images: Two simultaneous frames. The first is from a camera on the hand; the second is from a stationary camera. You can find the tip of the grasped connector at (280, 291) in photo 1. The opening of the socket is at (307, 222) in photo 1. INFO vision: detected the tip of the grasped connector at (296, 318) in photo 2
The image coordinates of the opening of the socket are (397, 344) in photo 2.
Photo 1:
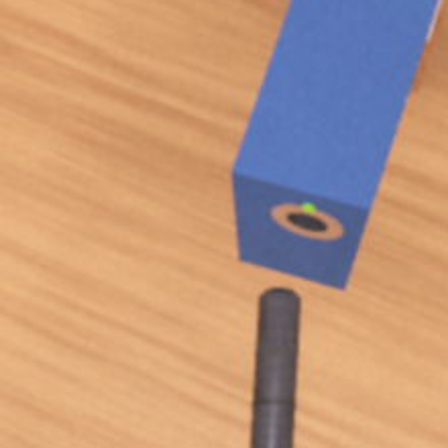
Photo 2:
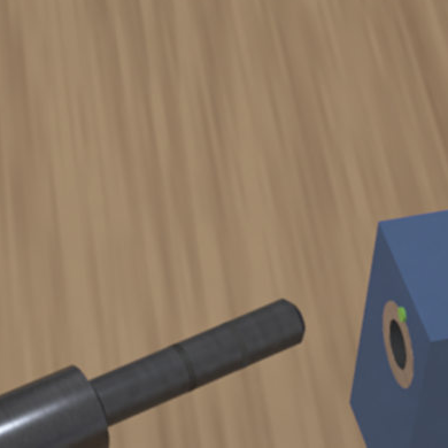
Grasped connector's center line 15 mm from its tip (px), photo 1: (274, 391)
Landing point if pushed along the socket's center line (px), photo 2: (407, 298)
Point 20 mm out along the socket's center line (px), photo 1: (268, 337)
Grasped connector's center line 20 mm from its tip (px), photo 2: (160, 377)
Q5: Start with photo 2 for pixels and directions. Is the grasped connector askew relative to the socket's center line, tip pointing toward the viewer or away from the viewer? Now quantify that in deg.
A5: 8° away
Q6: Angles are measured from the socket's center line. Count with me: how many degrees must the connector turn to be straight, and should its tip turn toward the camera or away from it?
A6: 8 degrees, toward the camera.
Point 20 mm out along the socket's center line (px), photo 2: (255, 371)
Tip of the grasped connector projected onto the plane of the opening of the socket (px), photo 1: (311, 198)
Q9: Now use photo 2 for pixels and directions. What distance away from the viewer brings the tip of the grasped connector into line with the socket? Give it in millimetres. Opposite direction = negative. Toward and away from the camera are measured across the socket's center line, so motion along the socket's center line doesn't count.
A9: 7.9
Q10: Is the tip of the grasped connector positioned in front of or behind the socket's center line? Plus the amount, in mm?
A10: 7.9 mm in front
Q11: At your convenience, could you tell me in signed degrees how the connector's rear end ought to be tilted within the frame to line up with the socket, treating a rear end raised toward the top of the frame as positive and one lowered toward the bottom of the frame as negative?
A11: +12°
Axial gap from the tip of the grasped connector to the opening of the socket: 15.2 mm
